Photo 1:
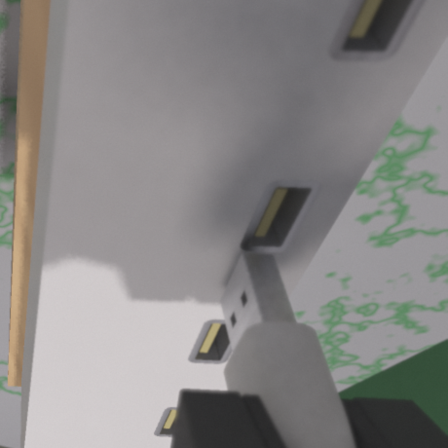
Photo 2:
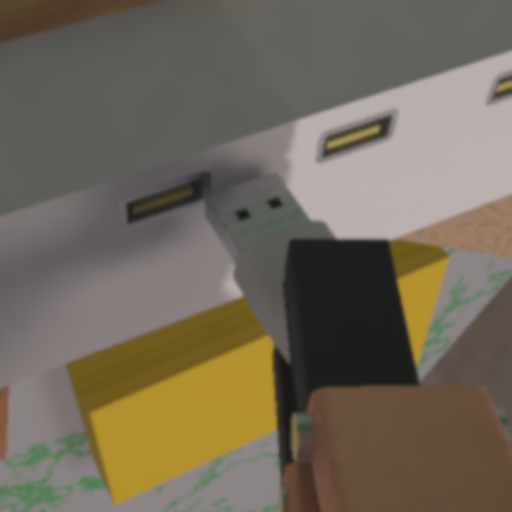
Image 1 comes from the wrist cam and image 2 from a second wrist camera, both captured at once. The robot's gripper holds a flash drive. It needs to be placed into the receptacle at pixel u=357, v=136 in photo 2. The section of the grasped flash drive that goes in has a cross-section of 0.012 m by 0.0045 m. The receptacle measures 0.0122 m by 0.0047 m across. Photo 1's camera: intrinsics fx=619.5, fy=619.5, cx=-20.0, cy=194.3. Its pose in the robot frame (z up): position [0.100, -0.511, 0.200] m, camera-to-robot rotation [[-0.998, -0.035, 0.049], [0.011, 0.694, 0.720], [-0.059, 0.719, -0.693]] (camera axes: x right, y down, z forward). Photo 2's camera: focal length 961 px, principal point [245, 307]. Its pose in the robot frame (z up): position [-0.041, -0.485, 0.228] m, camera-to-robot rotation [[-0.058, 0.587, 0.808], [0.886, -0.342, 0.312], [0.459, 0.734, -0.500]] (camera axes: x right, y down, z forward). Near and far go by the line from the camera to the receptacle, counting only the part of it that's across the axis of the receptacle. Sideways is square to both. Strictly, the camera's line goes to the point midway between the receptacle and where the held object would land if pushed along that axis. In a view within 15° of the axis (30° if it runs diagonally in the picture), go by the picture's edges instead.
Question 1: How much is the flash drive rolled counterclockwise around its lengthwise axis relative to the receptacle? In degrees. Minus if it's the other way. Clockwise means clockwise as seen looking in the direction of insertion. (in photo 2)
0

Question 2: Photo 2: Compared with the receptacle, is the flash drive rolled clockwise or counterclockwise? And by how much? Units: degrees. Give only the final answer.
0 degrees

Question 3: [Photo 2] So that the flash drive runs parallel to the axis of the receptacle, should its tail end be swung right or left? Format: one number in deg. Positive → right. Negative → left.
0

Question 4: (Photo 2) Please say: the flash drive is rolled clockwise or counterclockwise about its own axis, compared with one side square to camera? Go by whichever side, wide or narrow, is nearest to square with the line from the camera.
Clockwise

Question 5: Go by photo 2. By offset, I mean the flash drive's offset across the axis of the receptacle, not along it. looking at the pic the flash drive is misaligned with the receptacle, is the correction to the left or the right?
to the right

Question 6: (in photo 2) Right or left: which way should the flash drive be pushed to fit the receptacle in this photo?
It should be pushed to the right.
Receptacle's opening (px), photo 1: [216, 342]
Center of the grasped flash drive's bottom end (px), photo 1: [245, 277]
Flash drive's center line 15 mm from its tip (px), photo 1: [272, 370]
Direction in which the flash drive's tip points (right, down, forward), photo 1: [0.06, -0.72, 0.69]
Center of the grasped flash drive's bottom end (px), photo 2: [240, 192]
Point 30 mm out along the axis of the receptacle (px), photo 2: [467, 274]
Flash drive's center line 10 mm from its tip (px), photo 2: [271, 239]
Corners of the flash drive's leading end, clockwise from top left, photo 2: [204, 194], [276, 170], [274, 190], [203, 215]
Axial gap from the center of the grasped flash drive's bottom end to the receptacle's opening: 1.8 mm
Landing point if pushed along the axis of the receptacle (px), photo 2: [234, 184]
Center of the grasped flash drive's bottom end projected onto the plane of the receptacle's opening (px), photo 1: [242, 268]

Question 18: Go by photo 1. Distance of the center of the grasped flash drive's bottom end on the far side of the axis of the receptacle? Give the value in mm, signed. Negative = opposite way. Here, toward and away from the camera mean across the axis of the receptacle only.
-20.3

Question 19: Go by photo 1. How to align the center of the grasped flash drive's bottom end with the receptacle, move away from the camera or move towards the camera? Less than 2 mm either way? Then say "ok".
Away

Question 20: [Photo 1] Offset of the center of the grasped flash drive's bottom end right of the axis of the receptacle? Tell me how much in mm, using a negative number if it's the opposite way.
6.8
